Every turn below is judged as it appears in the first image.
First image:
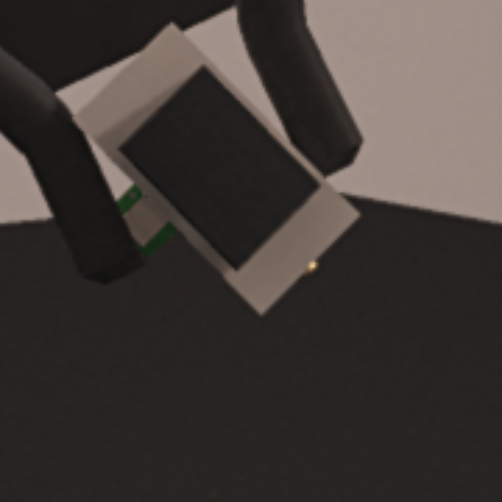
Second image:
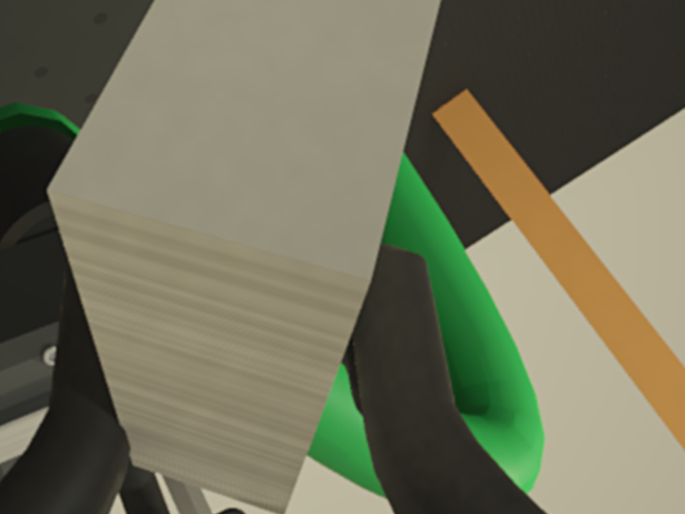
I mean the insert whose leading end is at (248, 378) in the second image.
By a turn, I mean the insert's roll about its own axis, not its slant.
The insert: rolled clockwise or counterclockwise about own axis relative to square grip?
counterclockwise
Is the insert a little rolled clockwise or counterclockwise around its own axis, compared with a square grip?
counterclockwise
